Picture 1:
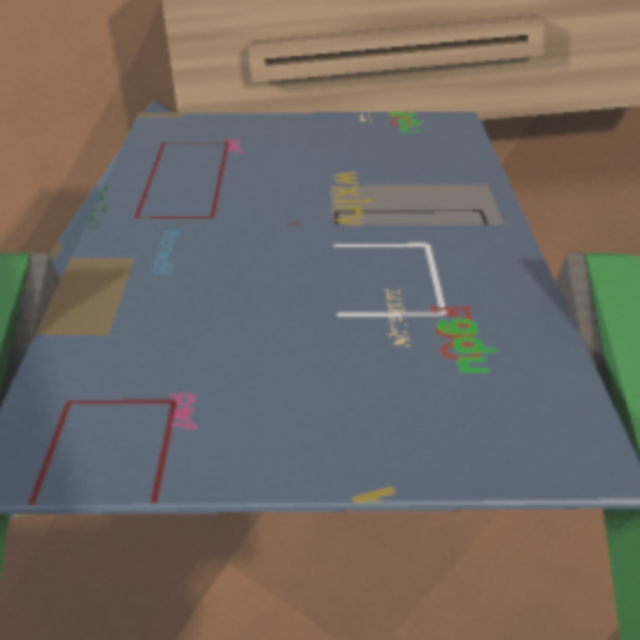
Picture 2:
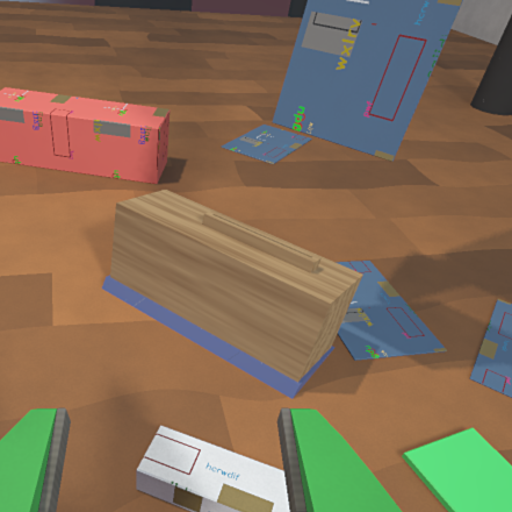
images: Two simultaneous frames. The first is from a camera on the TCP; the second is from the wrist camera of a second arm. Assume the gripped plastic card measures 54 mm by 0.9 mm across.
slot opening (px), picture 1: [396, 50]
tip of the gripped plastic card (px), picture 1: [307, 114]
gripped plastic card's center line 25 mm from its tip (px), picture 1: [307, 179]
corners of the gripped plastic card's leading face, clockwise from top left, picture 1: [147, 112], [467, 111], [466, 116], [147, 117]
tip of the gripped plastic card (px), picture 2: [328, 140]
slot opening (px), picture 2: [260, 234]
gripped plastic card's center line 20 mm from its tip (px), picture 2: [348, 84]
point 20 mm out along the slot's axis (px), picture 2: [271, 193]
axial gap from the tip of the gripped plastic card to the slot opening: 47.1 mm
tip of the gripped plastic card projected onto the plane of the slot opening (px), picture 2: [292, 249]
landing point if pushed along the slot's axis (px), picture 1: [310, 55]
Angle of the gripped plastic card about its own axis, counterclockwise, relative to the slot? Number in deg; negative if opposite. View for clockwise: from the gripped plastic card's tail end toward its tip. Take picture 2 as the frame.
-5.3
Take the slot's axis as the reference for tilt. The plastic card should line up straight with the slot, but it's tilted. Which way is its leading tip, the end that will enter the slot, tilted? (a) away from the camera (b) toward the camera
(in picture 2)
b
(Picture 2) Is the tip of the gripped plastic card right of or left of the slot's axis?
right
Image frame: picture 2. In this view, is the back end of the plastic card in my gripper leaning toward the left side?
No
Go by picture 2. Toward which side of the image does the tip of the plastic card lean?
Left
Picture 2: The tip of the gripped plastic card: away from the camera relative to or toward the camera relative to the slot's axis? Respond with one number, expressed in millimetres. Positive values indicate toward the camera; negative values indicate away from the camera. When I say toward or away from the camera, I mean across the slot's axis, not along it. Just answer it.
7.1
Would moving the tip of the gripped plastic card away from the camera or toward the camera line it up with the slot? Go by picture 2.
away
